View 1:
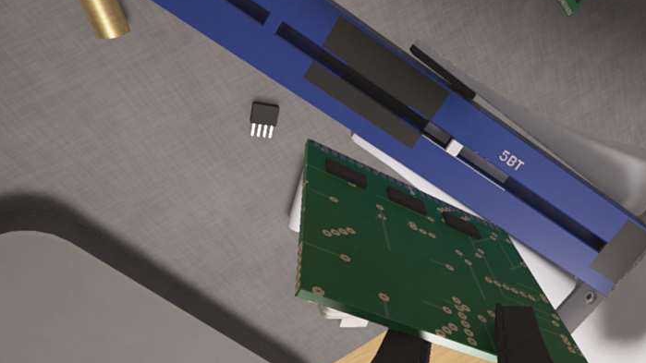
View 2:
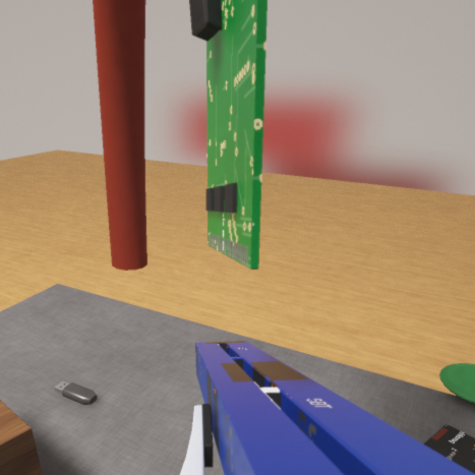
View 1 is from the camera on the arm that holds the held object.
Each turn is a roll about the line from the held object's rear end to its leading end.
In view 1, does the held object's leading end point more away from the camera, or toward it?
away
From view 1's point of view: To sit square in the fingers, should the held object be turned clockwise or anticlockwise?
anticlockwise
